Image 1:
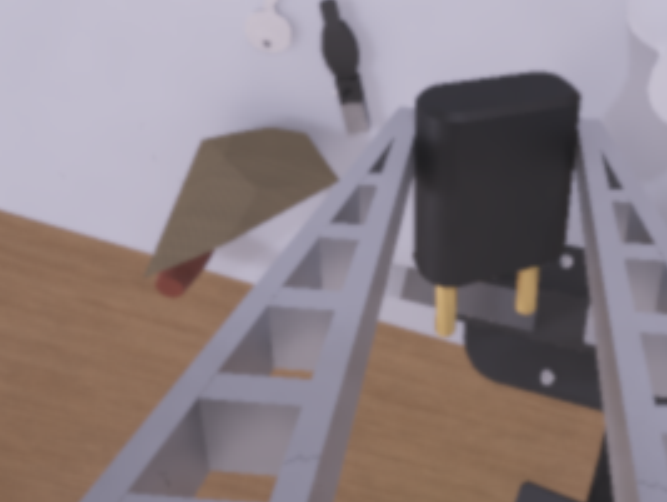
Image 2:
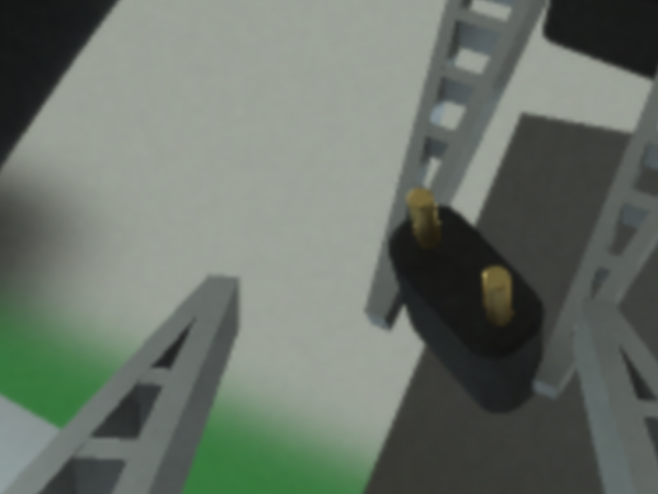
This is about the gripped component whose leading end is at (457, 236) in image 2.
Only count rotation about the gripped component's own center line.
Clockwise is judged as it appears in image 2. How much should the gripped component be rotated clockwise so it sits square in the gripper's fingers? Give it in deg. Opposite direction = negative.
-27

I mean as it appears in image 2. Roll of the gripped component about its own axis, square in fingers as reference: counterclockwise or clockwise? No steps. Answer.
Clockwise

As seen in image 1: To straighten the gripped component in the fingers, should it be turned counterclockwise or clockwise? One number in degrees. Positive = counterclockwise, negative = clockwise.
-27

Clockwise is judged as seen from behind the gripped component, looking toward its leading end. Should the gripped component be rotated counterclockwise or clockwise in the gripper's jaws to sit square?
Clockwise
